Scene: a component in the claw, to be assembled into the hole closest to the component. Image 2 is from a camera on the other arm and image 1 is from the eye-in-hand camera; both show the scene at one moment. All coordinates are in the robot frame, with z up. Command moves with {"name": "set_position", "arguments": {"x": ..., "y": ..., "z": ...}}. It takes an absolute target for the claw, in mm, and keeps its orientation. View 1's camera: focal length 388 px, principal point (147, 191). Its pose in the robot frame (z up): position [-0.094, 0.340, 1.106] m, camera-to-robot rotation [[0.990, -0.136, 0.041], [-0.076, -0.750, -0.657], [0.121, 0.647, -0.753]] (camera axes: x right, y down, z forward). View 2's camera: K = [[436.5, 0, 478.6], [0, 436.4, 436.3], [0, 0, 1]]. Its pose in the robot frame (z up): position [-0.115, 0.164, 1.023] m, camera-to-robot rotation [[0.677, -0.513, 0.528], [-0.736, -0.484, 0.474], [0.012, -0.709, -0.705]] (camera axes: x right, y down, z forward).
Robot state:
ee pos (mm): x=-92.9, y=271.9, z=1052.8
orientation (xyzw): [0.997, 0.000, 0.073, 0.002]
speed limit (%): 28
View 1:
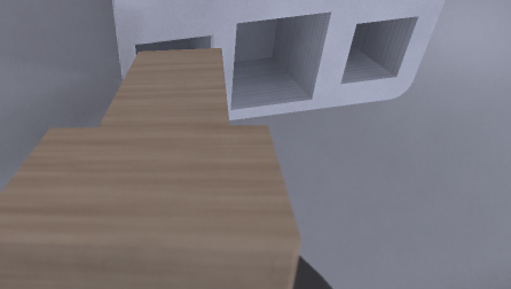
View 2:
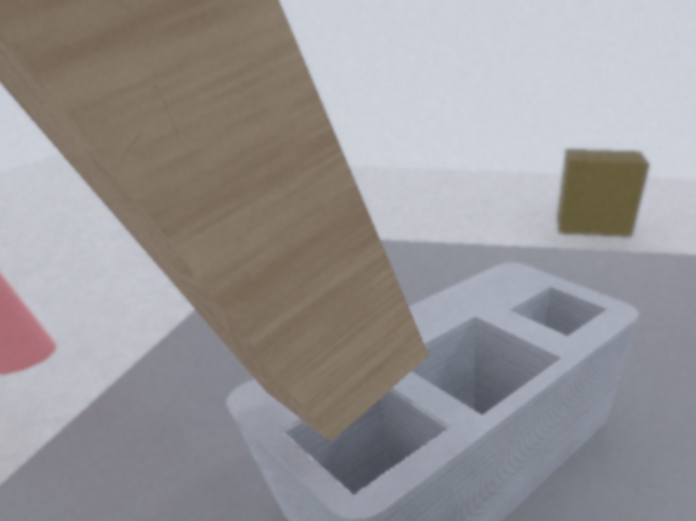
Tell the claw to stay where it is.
{"name": "set_position", "arguments": {"x": -92.9, "y": 271.9, "z": 1052.8}}
